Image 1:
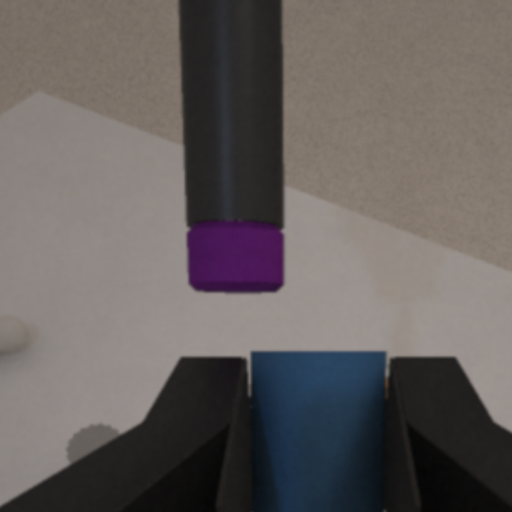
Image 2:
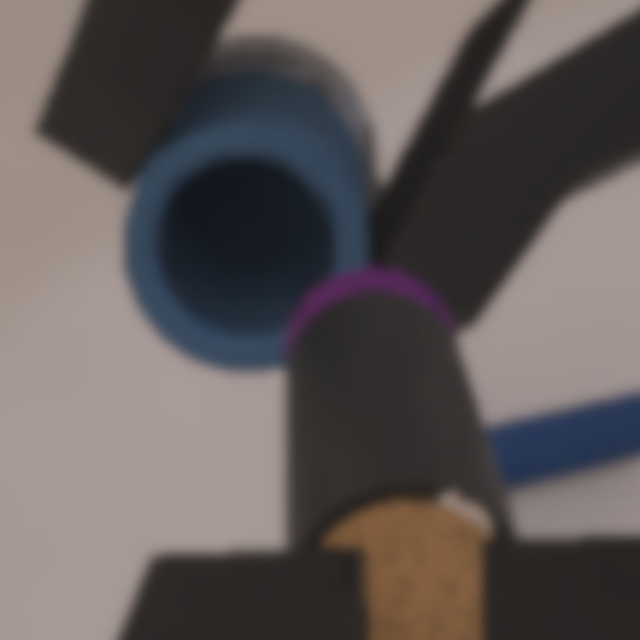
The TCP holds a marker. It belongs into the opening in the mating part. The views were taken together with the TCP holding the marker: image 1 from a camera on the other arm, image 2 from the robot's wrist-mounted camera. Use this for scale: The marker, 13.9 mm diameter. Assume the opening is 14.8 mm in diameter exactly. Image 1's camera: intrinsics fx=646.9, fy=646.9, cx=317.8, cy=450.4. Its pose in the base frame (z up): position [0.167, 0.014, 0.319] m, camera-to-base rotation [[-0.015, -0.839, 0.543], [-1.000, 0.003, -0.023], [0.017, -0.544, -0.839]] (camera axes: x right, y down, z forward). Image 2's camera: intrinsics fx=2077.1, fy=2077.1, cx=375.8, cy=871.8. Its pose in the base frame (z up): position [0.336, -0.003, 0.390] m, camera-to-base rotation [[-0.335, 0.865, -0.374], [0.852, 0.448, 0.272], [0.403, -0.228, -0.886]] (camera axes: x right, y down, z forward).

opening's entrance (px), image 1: (318, 351)
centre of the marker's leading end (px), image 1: (237, 291)
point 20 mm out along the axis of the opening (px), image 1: (318, 210)
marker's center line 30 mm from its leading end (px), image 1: (232, 65)
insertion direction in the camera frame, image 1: [0.00, 0.99, 0.15]
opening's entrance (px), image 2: (245, 252)
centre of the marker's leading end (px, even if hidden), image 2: (370, 354)
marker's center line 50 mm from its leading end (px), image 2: (401, 560)
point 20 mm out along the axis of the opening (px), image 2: (234, 317)
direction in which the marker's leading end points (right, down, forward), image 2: [-0.04, -0.46, 0.89]
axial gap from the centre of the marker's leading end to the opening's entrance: 8.6 mm
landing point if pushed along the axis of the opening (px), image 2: (369, 325)
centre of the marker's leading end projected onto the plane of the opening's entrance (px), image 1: (238, 351)

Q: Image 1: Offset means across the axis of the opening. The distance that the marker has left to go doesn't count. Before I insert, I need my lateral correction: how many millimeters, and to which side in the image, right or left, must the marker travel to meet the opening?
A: 11.8 mm, right

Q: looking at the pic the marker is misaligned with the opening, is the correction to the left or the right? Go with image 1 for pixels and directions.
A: to the right

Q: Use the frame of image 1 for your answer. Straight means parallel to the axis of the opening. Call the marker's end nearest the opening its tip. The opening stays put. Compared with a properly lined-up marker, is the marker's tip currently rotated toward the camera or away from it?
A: The tip is rotated 2.6° away from the camera.

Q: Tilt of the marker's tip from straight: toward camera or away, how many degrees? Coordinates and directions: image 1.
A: Away, 2.6°

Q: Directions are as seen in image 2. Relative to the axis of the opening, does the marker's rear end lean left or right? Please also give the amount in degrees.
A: right, 1.3°

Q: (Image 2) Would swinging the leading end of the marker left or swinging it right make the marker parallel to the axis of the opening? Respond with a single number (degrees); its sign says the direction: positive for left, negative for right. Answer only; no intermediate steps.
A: -1.3

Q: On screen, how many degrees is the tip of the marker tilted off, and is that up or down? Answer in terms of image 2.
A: 2.2°, down
